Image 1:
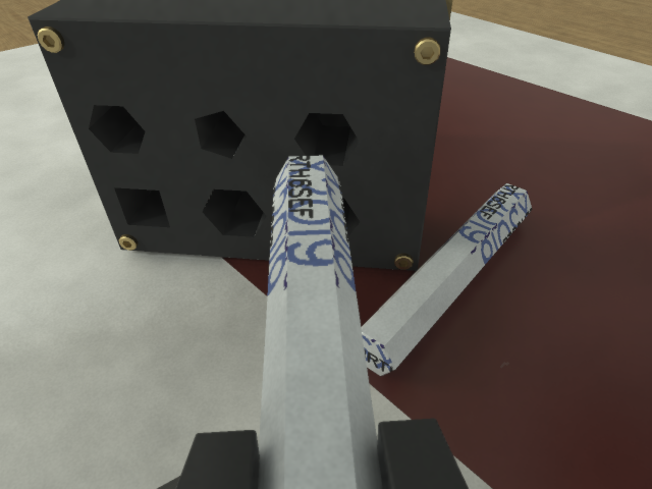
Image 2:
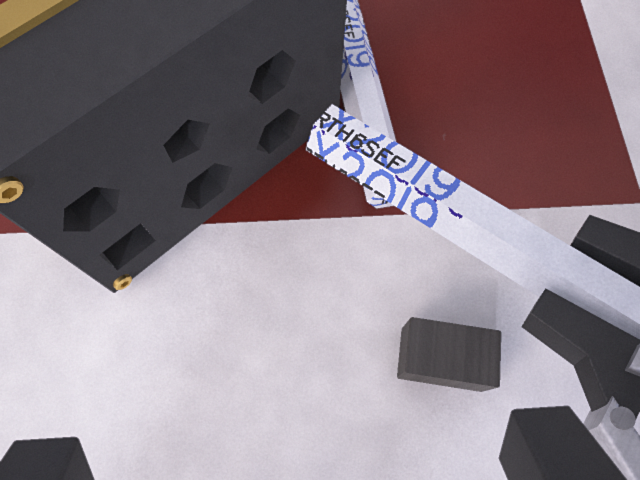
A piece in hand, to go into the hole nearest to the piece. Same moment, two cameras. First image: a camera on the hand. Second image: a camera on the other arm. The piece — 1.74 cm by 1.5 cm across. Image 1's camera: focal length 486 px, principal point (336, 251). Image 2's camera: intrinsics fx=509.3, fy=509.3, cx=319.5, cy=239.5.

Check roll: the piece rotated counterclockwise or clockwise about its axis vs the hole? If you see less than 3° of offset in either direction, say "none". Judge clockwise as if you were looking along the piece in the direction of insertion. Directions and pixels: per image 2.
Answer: none
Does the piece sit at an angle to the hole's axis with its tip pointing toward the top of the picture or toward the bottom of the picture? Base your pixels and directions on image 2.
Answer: Down
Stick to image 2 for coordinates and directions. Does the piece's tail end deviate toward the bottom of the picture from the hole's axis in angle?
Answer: No
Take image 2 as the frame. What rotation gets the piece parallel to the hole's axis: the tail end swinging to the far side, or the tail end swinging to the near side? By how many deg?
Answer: Near side, 2.5°
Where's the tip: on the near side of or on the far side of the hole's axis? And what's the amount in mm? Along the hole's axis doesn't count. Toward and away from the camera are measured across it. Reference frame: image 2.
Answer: Near side, 2.4 mm
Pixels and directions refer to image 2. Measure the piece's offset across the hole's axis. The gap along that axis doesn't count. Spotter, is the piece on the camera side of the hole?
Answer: Yes
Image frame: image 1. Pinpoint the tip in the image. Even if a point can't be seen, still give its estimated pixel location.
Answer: (307, 180)
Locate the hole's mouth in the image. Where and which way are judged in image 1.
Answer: (326, 140)
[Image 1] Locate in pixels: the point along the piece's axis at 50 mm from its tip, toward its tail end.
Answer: (313, 320)
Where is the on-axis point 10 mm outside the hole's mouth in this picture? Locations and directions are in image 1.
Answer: (322, 157)
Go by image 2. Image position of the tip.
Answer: (322, 129)
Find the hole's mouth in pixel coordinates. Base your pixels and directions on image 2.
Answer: (272, 78)
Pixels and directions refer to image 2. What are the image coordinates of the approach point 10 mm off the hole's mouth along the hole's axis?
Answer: (293, 97)
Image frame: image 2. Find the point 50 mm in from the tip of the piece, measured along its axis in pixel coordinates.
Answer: (468, 218)
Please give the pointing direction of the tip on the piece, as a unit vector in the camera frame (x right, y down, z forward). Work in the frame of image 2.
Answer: [-0.80, -0.55, 0.24]
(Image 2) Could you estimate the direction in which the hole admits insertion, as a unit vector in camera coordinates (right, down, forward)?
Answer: [-0.68, -0.69, 0.26]
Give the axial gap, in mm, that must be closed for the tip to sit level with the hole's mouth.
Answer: 25.4 mm
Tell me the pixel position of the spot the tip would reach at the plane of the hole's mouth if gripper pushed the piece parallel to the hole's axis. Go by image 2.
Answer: (266, 77)
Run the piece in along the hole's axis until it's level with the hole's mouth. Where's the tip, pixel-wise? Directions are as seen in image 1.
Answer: (320, 134)
